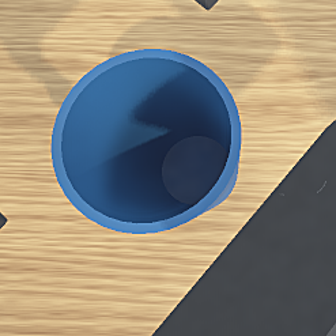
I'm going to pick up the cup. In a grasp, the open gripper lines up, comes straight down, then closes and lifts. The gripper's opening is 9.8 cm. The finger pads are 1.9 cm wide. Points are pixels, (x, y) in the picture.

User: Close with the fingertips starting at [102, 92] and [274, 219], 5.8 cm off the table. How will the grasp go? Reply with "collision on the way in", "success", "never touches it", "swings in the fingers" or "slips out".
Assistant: success
